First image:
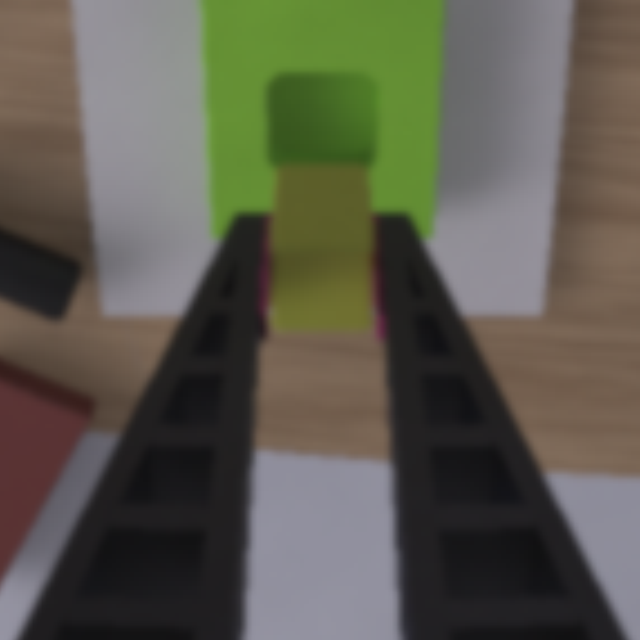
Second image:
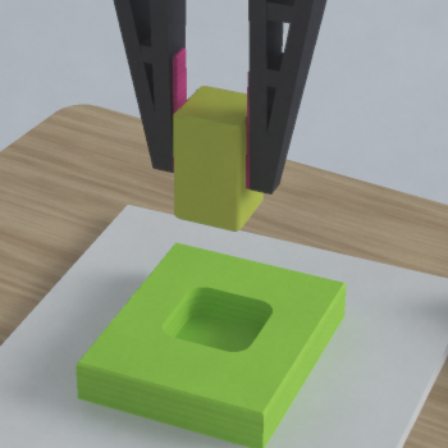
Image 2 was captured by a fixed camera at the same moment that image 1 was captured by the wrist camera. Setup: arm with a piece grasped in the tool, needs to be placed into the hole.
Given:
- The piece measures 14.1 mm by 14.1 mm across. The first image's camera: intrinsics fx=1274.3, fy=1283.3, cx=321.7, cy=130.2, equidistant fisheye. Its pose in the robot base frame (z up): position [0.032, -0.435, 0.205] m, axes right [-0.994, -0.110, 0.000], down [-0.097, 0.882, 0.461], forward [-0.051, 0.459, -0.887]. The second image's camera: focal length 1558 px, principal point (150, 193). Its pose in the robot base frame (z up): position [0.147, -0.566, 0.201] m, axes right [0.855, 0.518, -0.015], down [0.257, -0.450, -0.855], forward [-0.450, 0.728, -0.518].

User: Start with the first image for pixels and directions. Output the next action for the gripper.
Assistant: It's lined up and straight, so guide it straight in.
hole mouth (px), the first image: (322, 123)
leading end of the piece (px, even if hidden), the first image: (322, 204)
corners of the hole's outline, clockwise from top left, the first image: (264, 71), (380, 71), (377, 173), (266, 173)
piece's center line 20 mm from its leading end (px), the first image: (322, 278)
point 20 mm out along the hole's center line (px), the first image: (322, 182)
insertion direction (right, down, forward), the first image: [0.00, -0.46, 0.89]
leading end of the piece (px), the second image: (219, 209)
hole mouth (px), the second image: (218, 318)
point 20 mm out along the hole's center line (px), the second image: (218, 237)
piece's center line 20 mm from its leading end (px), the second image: (219, 120)
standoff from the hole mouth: 26.5 mm
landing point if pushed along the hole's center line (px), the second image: (218, 318)
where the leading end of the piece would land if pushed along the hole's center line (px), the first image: (322, 123)
